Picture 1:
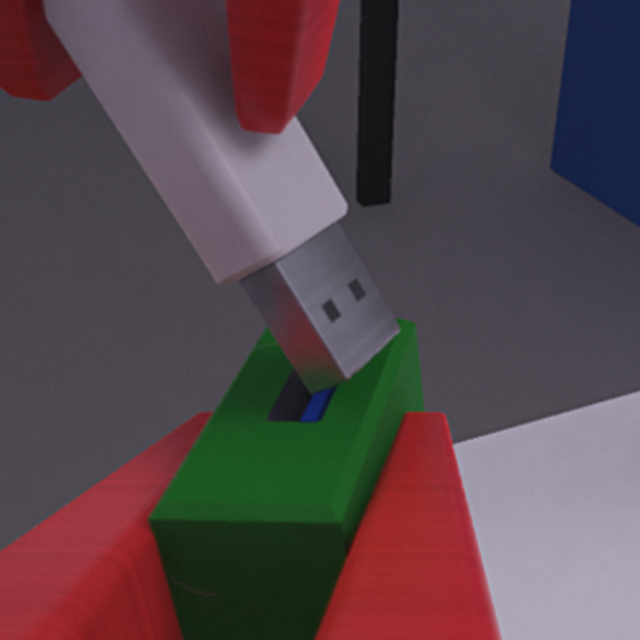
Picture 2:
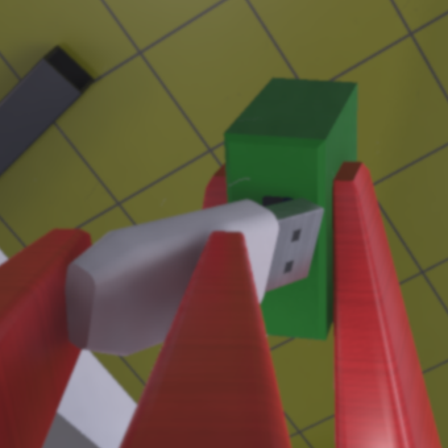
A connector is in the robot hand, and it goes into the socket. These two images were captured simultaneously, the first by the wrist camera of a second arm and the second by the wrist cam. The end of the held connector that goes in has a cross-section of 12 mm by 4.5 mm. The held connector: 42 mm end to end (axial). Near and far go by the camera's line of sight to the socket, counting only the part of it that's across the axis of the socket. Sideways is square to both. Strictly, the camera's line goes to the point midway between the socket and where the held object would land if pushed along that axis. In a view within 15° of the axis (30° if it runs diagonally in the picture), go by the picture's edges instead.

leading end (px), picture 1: (358, 361)
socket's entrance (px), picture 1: (310, 387)
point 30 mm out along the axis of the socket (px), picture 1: (255, 59)
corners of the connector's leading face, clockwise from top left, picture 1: (310, 397), (367, 344), (402, 328), (348, 380)
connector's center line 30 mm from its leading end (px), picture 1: (172, 58)
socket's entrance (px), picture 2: (279, 233)
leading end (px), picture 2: (305, 237)
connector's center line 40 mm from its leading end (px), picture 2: (93, 302)
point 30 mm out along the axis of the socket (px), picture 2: (224, 332)
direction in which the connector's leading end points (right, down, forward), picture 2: [0.57, -0.20, 0.79]
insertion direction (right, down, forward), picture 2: [0.14, -0.44, 0.89]
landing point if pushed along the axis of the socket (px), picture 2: (308, 231)
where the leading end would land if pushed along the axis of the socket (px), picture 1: (361, 383)
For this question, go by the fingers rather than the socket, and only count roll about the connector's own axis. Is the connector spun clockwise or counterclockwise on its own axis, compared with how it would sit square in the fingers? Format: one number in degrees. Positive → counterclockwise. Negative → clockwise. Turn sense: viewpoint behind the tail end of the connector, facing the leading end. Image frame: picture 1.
-16
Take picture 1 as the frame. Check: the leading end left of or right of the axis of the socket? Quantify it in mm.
right, 4.8 mm
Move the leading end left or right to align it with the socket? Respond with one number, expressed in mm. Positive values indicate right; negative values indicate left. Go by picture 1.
-4.8
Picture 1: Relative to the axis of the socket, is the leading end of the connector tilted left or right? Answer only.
right
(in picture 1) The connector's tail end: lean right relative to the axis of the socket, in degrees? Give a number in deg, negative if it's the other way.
-23
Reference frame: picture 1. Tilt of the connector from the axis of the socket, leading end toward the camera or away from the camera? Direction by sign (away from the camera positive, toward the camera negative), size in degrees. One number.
-18
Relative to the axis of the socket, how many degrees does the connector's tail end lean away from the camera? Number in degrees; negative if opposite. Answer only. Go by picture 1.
18
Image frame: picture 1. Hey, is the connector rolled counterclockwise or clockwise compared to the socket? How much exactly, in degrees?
clockwise, 12°
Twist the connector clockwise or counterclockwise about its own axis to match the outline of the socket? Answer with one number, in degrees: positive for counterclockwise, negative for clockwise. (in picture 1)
12
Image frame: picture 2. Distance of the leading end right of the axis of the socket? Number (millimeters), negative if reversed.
3.9
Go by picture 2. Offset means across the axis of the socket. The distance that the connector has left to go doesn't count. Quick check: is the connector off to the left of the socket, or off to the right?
It's off to the right.
